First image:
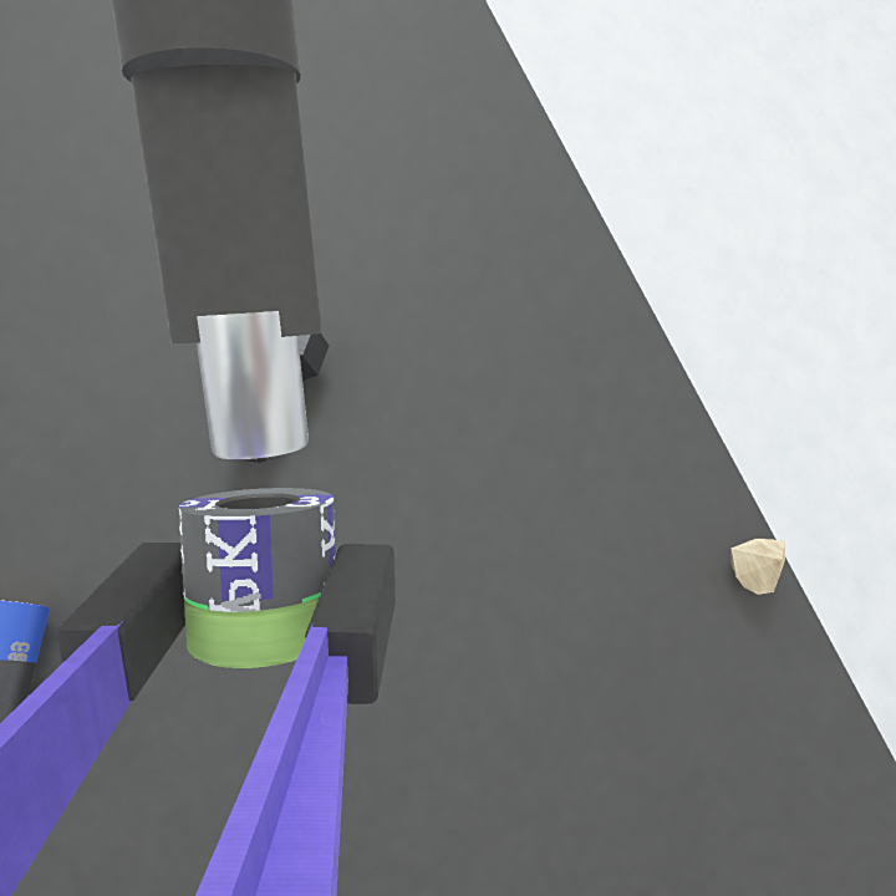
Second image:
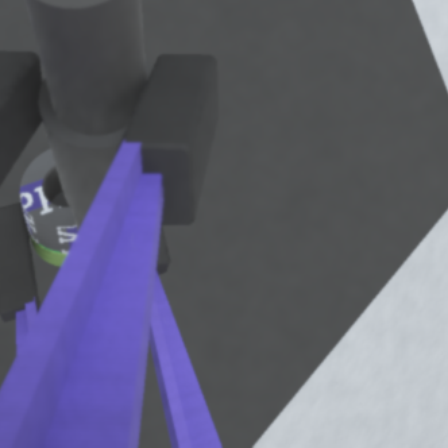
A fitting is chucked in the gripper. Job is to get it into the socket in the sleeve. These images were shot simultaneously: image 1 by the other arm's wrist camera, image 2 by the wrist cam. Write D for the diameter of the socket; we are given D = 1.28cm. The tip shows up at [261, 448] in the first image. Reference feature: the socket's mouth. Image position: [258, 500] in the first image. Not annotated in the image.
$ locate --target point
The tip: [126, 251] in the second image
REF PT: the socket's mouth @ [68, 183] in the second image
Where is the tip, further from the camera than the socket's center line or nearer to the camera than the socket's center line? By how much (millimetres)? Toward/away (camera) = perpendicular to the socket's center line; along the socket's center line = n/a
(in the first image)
Nearer, 30 mm

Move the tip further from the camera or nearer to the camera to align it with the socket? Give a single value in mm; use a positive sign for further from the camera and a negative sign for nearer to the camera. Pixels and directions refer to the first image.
30

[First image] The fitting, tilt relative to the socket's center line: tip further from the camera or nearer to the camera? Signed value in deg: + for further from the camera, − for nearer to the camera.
5

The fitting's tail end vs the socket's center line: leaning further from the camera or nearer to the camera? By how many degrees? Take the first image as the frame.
Nearer, 5°
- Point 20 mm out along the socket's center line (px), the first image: [252, 380]
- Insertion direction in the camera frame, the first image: [0.01, 0.99, 0.11]
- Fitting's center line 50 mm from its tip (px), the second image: [111, 161]
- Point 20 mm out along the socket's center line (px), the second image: [62, 142]
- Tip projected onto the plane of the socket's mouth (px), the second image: [127, 273]
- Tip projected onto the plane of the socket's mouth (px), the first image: [265, 543]

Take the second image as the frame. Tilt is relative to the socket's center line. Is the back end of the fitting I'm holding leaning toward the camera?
Yes.

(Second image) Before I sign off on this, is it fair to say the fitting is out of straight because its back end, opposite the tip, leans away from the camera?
No

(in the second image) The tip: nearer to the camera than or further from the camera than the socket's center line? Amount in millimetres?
Nearer, 28 mm

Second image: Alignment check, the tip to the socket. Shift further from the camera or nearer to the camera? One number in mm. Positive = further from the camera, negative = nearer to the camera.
28
